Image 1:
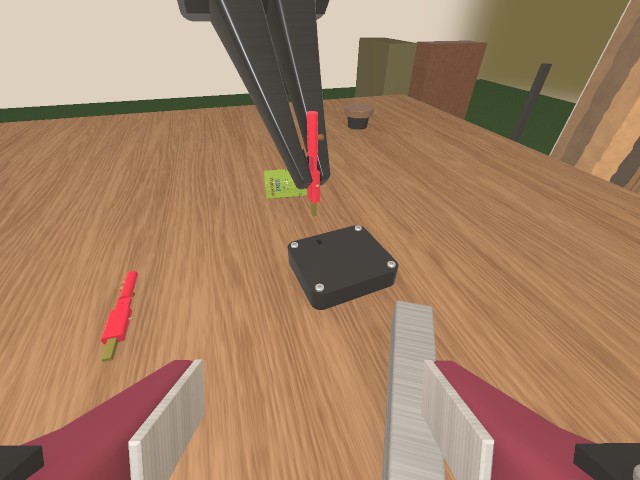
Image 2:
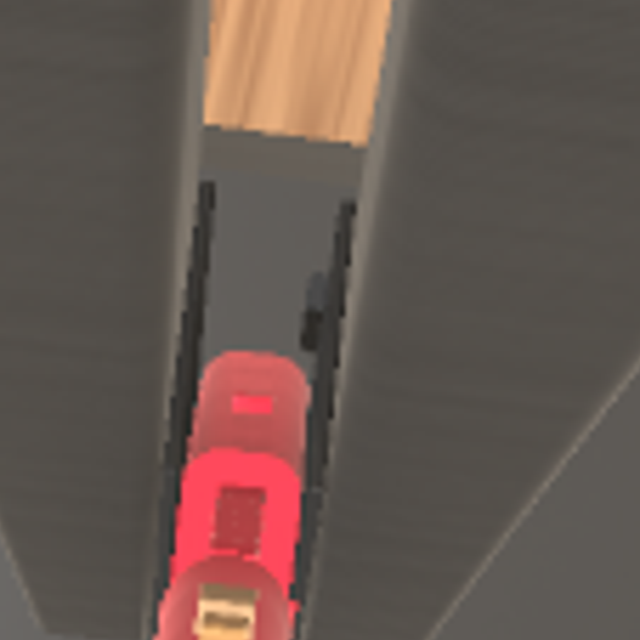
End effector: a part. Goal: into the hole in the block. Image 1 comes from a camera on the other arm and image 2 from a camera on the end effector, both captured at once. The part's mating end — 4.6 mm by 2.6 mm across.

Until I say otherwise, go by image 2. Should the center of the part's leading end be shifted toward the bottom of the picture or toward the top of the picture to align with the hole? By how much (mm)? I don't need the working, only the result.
Down, 1 mm
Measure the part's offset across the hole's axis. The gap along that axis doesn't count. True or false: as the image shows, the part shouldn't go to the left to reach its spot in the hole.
True
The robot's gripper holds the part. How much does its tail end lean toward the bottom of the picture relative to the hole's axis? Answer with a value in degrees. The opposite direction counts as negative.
0
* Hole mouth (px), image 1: (319, 241)
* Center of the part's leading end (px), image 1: (313, 214)
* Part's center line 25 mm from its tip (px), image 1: (313, 180)
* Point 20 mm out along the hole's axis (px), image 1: (319, 219)
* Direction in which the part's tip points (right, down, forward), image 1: [-0.01, 0.78, 0.63]
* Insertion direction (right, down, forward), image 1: [-0.01, 0.77, 0.63]
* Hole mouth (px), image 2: (328, 314)
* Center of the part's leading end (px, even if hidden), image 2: (254, 395)
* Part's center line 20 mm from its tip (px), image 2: (241, 492)
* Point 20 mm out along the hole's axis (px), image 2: (325, 393)
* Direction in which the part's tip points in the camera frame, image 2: [0.01, -0.41, 0.91]
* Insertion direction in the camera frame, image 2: [0.01, -0.42, 0.91]
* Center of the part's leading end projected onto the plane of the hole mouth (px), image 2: (266, 297)
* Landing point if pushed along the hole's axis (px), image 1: (313, 242)
